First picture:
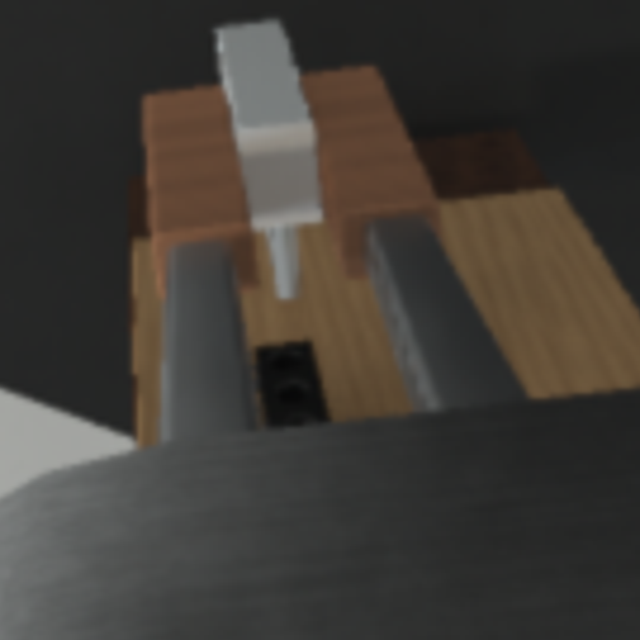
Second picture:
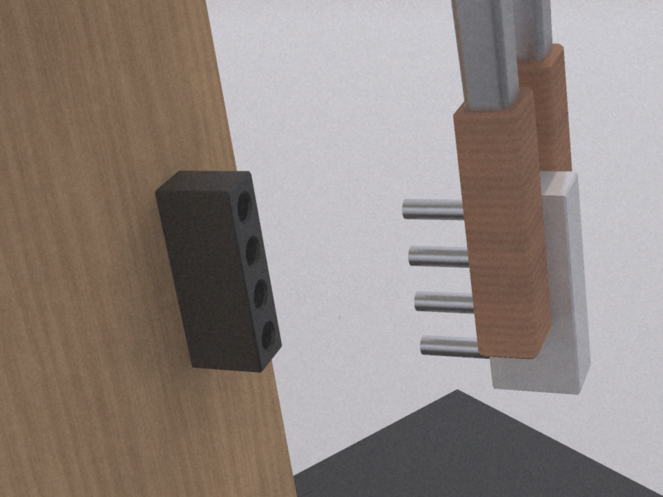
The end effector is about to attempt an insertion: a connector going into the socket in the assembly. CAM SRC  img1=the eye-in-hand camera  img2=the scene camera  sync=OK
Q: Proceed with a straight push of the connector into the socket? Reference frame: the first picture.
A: Yes. It's lined up and straight, so guide it straight in.
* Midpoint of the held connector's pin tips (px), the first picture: (278, 244)
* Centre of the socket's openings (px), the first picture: (295, 408)
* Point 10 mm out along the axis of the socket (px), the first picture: (289, 350)
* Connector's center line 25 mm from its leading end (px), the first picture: (261, 77)
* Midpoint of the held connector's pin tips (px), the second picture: (414, 278)
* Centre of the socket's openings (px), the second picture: (256, 273)
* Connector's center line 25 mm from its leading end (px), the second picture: (572, 284)
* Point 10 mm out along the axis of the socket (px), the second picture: (312, 275)
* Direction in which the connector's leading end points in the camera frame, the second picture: [-0.92, -0.03, 0.39]
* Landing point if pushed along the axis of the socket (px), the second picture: (256, 272)
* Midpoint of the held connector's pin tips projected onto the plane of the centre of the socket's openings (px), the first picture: (296, 409)
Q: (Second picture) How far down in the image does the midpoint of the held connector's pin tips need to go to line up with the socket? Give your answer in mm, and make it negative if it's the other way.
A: 0
